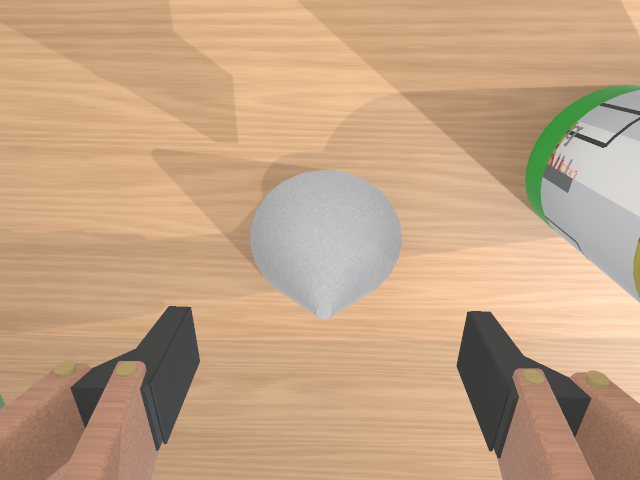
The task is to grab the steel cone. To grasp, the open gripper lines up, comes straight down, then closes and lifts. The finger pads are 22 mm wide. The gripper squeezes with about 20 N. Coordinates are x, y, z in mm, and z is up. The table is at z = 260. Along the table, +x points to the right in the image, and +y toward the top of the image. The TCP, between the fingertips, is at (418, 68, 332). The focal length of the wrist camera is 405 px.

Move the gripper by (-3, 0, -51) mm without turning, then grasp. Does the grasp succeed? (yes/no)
no
